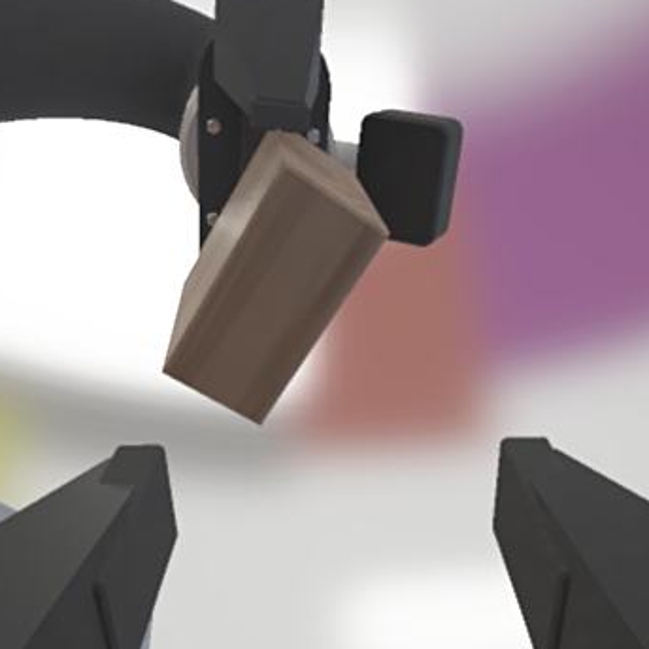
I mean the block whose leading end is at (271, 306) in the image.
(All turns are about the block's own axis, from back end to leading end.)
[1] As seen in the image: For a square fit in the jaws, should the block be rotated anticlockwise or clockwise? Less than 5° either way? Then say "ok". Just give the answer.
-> Anticlockwise
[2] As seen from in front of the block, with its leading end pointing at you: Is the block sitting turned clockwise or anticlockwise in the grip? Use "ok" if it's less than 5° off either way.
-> Clockwise
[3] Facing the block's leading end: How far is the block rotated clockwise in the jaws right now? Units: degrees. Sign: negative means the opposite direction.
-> +28
